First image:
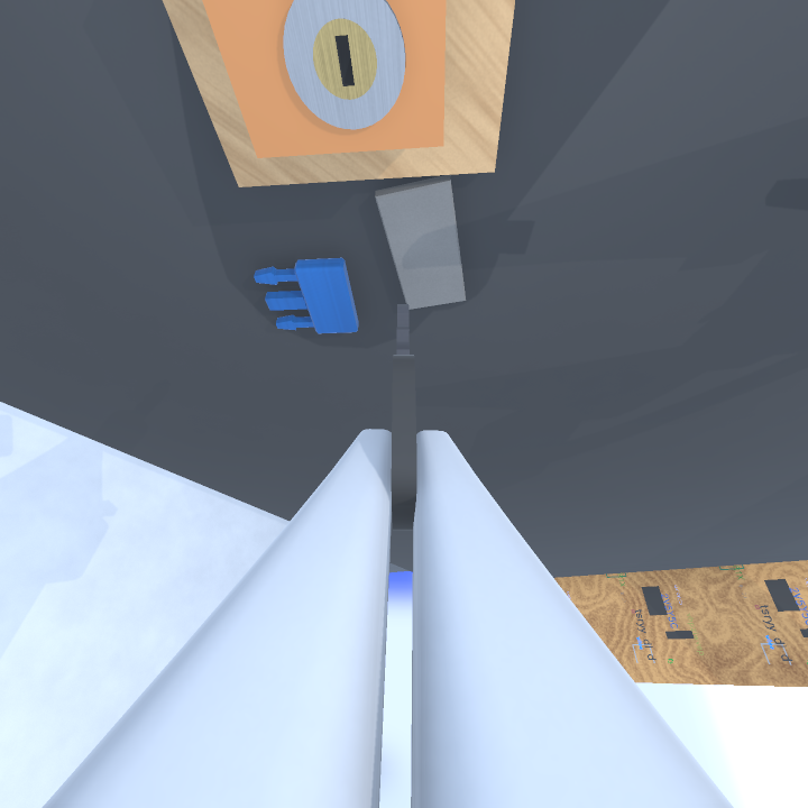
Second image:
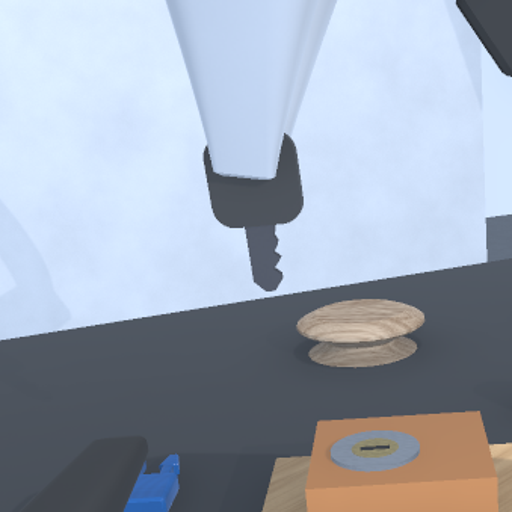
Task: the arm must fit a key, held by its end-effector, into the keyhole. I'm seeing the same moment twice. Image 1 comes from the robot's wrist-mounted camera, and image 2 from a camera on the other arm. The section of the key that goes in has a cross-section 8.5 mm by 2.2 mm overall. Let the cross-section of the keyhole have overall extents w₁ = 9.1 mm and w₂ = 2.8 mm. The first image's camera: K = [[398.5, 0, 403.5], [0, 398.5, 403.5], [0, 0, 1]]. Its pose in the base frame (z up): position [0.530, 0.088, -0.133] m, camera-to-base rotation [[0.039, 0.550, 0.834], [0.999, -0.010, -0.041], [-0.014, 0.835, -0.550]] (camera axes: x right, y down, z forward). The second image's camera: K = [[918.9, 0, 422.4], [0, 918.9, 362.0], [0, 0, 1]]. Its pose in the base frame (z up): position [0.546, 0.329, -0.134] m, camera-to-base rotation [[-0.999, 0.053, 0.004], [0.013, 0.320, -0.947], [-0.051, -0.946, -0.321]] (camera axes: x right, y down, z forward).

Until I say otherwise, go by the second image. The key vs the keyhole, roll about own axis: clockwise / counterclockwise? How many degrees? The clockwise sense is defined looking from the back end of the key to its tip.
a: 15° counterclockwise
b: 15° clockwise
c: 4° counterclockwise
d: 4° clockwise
d
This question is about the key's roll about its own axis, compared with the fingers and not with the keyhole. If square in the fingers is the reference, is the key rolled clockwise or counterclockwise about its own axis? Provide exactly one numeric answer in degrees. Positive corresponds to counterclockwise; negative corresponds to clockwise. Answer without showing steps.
0
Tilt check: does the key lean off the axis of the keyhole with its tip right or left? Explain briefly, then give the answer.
Tip at (271, 290)
20 mm back along its center line: (260, 217)
If it were straight, that would be at (263, 217)
The difference has a component of 3.6 px left
At about 3.8 px/mm, that's 3.6 / 3.8 = 0.9 mm
Its back end leans asin(0.9 / 20) = 3° that way, so its tip points right
=> Right
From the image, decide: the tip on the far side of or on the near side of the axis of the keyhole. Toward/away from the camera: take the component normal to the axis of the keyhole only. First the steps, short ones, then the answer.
The second image: tip at (271, 290), keyhole at (375, 447)
The first image: tip at (402, 308), keyhole at (345, 61)
Let g be the gap along the axis, d the offset away from the second image's camera, and s the offset to the right in the second image
s ≈ -25.5 mm
In the second image it looks 45.0 mm out along the axis: 0.91 g + 0.4 d + 0.02 s = 45.0
In the first image it looks 22.5 mm across the axis (right is positive): -0.83 d - 0.55 s = 22.5
Solving: g = 54.5 mm, d = -10.2 mm
=> Near side
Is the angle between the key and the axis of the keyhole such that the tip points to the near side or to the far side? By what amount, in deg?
Far side, 1°
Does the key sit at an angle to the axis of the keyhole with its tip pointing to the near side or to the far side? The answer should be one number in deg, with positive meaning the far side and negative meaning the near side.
+1
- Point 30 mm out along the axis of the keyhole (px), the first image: (329, 120)
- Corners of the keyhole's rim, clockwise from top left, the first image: (334, 35), (347, 34), (354, 85), (342, 86)
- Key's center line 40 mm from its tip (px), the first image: (403, 504)
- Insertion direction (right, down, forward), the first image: [0.01, -0.83, 0.55]
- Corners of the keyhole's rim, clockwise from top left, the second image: (360, 446), (389, 445), (389, 448), (360, 450)
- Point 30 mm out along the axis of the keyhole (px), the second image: (368, 354)
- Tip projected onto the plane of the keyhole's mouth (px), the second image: (290, 470)
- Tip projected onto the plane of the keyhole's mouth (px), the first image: (405, 170)
